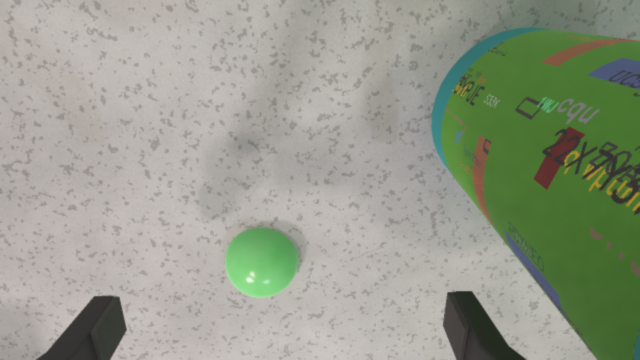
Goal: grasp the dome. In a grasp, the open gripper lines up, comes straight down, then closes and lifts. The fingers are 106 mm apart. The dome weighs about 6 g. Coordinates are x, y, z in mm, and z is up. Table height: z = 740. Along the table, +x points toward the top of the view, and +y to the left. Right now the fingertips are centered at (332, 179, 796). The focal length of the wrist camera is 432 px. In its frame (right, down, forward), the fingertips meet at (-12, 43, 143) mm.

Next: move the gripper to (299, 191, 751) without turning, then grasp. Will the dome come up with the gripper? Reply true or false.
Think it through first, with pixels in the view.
Open fingertips: (148, 306) and (382, 303)
Their height above the table: 11 mm
Way in: clear.
The fingers overlap it by 3 mm from their tips.
They meet a corner or a slope.
That's too steep for friction to hold.
Answer: false
